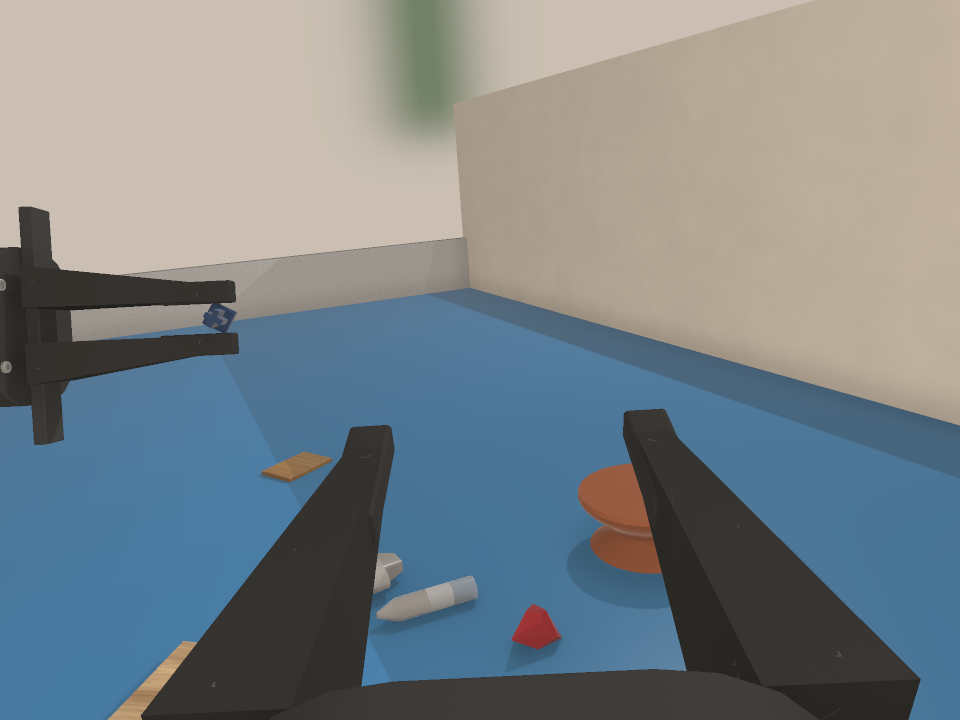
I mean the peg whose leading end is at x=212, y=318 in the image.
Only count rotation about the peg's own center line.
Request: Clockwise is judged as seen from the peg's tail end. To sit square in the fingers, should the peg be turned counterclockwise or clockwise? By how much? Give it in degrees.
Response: Clockwise, 29°
